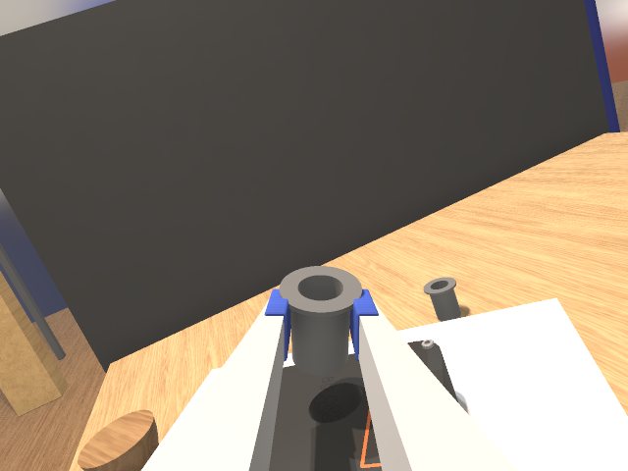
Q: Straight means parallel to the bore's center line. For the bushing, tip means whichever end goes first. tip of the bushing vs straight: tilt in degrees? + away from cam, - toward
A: +16.4°
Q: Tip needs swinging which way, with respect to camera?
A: Toward the camera.
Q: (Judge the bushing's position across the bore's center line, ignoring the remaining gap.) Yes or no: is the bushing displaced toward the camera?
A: No
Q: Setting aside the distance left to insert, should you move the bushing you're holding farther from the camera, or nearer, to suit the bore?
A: Nearer
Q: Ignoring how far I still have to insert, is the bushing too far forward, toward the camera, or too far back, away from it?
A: It's too far back.
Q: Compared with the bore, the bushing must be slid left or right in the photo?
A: Left
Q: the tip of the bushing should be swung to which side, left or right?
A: right
